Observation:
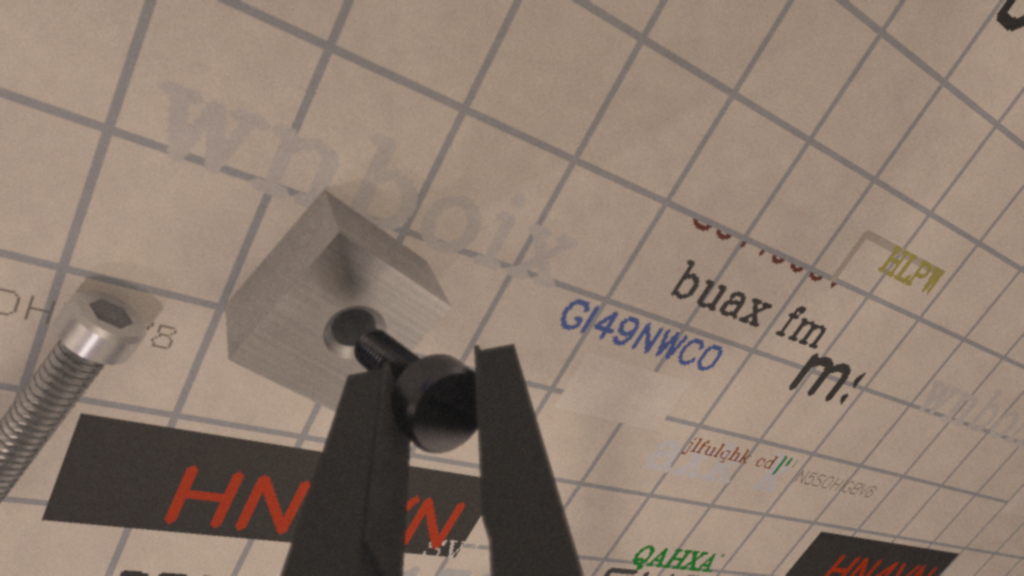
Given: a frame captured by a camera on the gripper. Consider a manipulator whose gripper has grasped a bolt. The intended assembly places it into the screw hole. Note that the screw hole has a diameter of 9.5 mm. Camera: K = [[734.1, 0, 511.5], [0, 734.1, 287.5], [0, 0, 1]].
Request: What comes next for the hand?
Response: Tilt the bolt's back end 15.8 degrees left and 8.0 degrees away from the camera, pivoting on its tip. Shift the bolt 2.2 mm left and 3.3 mm away from the camera. Then slide it straight in.
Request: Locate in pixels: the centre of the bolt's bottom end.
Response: (372,347)
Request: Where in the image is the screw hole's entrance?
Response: (355,332)
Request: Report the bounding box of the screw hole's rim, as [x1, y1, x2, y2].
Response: [332, 313, 377, 351]
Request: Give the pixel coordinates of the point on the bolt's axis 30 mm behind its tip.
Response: (448,410)
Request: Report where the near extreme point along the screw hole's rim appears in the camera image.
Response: (349,314)
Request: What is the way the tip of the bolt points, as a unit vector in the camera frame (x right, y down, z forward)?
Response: [-0.56, -0.28, 0.78]
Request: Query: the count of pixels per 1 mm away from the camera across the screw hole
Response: 4.0
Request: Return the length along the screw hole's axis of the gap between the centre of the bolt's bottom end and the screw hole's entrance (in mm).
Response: 11.3 mm
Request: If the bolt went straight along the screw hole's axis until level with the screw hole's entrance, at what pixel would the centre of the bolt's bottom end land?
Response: (361,316)
